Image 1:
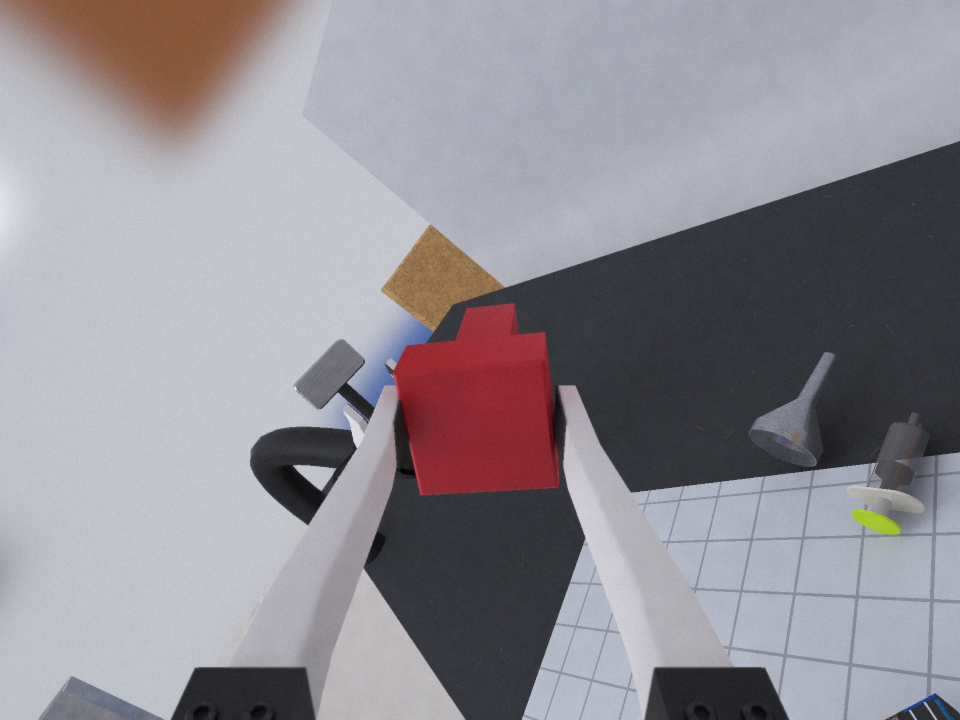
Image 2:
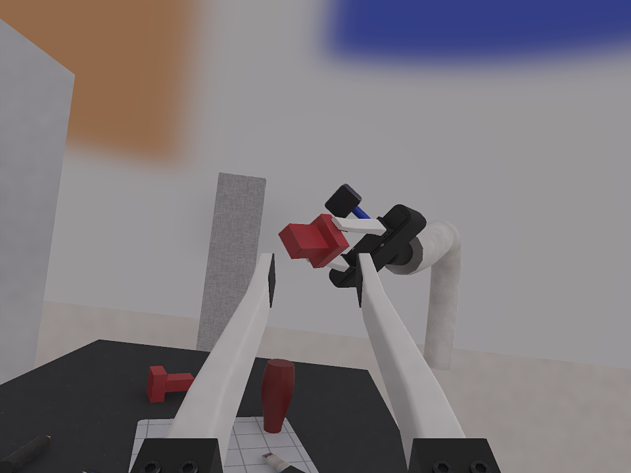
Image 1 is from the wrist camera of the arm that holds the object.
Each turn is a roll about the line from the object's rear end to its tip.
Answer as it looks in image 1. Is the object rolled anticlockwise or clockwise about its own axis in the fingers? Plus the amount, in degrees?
8 degrees anticlockwise

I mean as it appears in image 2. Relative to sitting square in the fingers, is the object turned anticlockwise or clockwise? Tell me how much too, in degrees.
8 degrees clockwise

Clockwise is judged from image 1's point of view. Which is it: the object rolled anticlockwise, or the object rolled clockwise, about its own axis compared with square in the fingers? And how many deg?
8 degrees anticlockwise

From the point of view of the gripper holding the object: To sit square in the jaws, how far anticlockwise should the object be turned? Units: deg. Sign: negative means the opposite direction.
-8

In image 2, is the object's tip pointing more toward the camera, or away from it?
Toward
